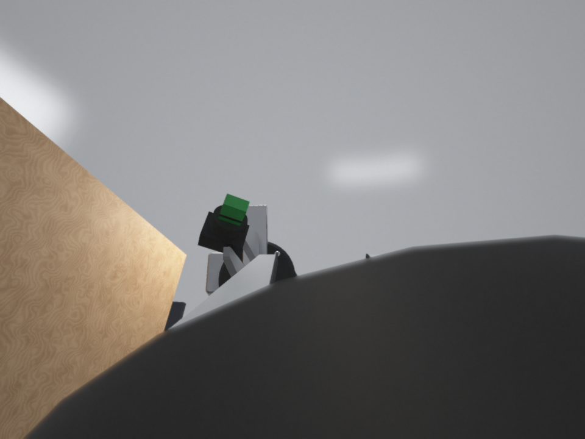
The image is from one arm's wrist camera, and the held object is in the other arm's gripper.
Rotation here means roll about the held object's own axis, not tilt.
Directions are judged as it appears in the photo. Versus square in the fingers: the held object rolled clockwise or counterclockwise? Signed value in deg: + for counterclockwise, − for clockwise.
-14.5
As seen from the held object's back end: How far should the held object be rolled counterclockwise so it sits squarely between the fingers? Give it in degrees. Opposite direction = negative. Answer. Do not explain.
-14.5
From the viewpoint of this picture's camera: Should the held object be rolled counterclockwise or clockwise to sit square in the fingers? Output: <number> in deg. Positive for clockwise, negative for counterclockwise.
-14.5
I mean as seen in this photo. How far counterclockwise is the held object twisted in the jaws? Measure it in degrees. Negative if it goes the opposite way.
-14.5
